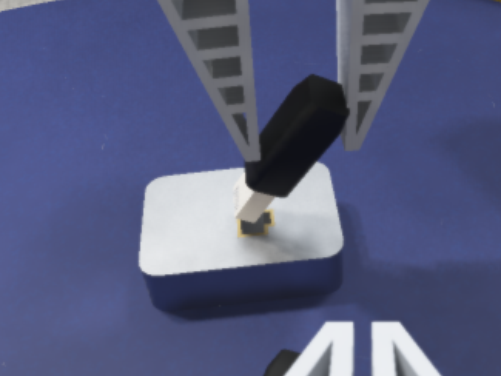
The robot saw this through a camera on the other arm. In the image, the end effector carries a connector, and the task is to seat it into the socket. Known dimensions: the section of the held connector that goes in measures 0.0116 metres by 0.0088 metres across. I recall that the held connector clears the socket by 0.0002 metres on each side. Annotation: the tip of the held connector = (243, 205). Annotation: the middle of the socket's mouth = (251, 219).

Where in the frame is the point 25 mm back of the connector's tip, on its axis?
(281, 154)
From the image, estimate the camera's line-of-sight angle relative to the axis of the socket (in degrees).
46.7
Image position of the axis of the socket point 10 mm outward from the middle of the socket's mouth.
(248, 194)
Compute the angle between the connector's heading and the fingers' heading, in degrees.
31.8
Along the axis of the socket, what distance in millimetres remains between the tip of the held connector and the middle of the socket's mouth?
5.3 mm
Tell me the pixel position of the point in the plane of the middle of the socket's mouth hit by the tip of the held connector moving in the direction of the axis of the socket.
(245, 217)
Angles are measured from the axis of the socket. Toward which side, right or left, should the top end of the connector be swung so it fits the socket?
left
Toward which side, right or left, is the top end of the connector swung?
right
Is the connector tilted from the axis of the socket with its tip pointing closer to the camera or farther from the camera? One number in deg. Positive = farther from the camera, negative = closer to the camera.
13.9
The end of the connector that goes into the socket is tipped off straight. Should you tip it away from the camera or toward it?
toward
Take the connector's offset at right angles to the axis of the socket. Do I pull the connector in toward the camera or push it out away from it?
Pull it in toward the camera, 1.1 mm.
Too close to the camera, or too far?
Too far.
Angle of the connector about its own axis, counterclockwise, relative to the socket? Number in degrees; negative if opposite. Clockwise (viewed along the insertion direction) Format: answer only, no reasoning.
1.3
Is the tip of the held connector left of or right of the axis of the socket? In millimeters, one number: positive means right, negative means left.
-1.9
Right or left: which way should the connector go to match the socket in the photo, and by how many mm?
Right, 1.9 mm
